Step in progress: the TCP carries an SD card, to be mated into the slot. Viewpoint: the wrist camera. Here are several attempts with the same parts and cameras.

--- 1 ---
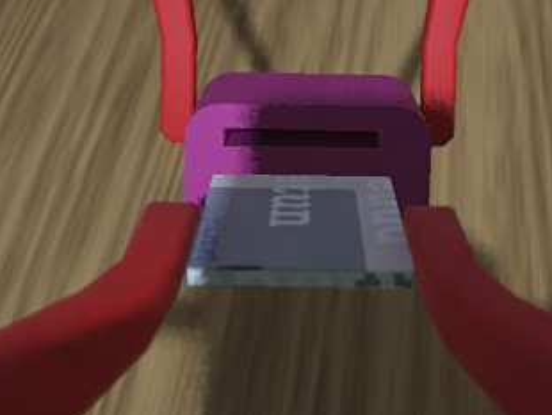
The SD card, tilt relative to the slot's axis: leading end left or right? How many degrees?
0.0°
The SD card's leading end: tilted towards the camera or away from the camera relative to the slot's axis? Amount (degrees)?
0.0°
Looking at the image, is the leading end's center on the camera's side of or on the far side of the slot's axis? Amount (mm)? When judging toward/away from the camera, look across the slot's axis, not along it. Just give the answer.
0 mm
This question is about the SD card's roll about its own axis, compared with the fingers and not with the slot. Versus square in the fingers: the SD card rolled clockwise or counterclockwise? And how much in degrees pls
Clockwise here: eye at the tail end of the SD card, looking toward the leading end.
0.0°
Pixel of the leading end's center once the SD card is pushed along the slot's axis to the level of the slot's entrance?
(302, 139)
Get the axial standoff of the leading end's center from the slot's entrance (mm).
22 mm

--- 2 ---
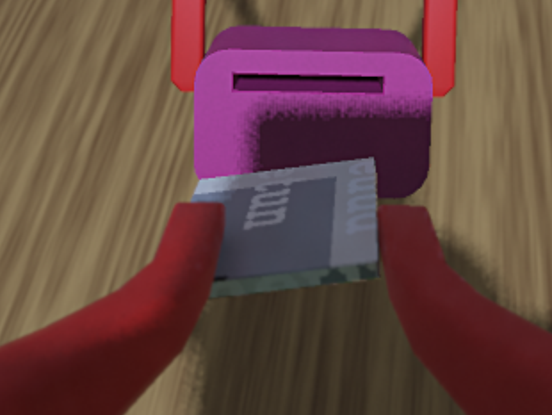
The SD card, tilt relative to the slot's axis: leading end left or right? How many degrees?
Right, 3.1°
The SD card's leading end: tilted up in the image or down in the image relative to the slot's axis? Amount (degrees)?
Up, 2.8°
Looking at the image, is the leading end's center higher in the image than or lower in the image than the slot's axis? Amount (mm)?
Lower, 6 mm
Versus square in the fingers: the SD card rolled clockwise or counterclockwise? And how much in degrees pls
Counterclockwise, 9.6°
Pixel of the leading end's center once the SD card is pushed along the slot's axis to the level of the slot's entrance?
(291, 121)
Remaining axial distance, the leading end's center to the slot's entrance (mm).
Can't tell exactly from nearly end-on: about 22 to 39 mm. A look from the side would help.

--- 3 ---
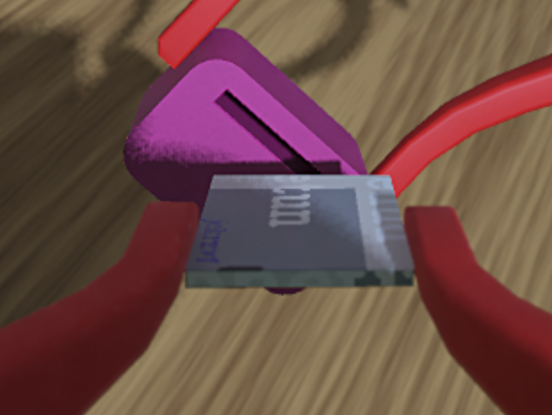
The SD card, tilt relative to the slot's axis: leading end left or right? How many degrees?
Right, 3.2°
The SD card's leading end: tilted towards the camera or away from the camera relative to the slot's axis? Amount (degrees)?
Away, 3.3°
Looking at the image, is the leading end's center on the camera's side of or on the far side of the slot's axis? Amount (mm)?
Camera's side, 3 mm
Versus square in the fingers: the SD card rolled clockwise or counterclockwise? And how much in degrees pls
Counterclockwise, 1.2°
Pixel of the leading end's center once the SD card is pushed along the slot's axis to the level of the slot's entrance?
(293, 128)
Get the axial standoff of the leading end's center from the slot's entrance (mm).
24 mm

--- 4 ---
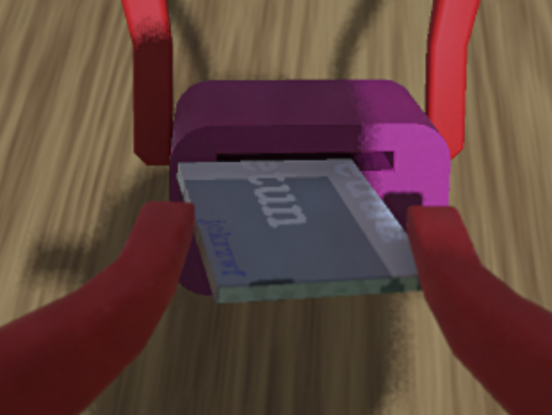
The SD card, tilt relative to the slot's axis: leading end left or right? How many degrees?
Left, 7.5°
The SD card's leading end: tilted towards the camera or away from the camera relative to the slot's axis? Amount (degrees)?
Towards, 5.8°
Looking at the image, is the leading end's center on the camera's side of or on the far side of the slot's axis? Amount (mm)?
Camera's side, 1 mm
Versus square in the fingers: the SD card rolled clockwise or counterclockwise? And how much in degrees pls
Clockwise, 4.0°
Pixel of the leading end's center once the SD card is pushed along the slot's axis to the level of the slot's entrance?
(265, 162)
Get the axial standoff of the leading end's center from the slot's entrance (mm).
2 mm

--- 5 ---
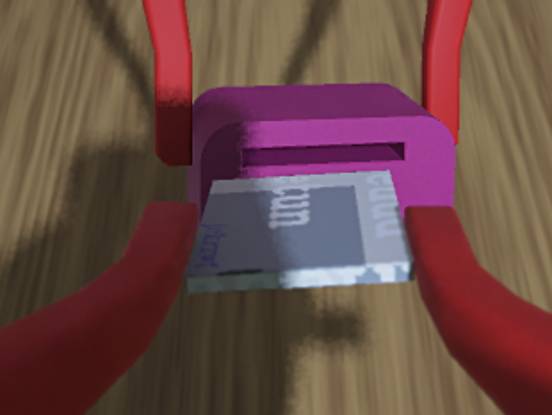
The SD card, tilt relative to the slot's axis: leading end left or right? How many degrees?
Right, 11.3°
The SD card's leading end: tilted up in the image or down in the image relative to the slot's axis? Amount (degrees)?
0.0°
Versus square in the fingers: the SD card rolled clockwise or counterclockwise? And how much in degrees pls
Counterclockwise, 4.4°
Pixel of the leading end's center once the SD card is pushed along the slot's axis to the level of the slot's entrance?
(286, 156)
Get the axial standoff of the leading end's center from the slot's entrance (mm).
12 mm

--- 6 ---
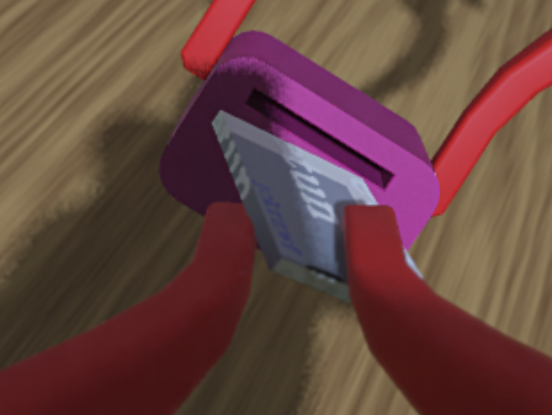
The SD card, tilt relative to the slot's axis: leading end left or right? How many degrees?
Left, 15.8°
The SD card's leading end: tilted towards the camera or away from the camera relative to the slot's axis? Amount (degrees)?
Towards, 14.5°
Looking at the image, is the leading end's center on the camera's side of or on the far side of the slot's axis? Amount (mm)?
Camera's side, 2 mm
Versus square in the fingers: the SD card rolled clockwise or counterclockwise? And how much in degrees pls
Clockwise, 33.9°
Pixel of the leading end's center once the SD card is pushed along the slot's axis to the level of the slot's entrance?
(291, 125)
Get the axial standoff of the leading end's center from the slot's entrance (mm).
13 mm

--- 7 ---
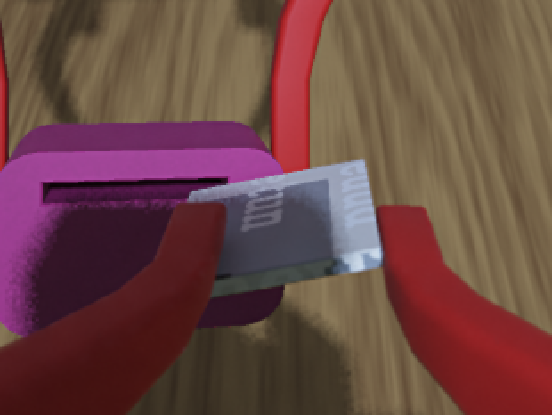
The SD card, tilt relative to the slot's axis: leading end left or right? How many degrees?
Right, 10.0°
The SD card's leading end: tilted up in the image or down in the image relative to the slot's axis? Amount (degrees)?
Up, 5.6°
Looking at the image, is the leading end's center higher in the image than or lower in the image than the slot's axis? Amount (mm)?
Higher, 1 mm
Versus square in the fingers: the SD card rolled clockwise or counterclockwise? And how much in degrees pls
Counterclockwise, 11.8°
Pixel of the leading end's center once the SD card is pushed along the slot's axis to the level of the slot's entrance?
(276, 178)
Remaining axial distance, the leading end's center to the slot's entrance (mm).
Can't tell exactly from nearly end-on: about 0 to 12 mm. A look from the side would help.

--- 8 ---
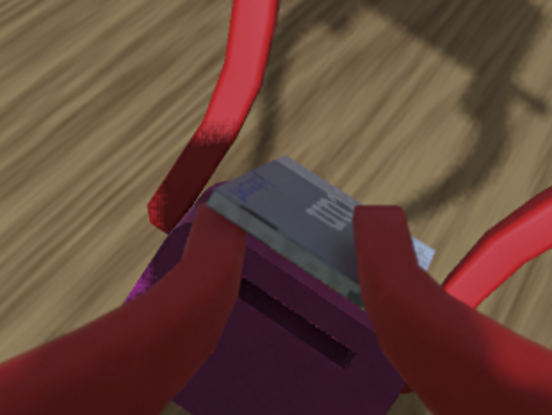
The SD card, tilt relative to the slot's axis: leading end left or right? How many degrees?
Right, 8.0°
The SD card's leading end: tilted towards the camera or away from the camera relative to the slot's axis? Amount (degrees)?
Away, 3.4°
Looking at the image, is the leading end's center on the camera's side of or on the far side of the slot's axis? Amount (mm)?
Camera's side, 18 mm
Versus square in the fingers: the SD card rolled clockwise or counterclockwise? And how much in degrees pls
Clockwise, 29.7°
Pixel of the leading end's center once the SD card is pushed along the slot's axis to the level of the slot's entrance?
(356, 204)
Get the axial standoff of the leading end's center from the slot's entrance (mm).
2 mm
